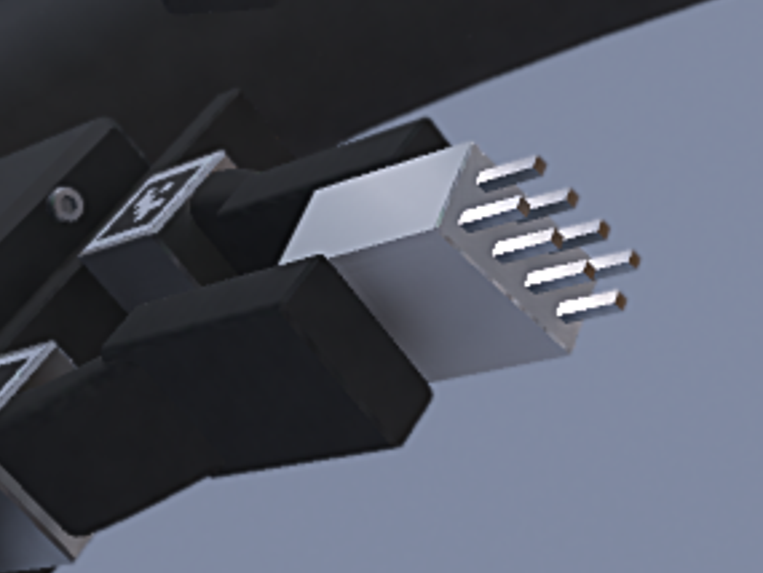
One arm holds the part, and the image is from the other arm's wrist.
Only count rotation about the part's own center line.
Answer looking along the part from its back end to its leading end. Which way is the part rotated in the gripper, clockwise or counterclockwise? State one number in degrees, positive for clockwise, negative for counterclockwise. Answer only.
11
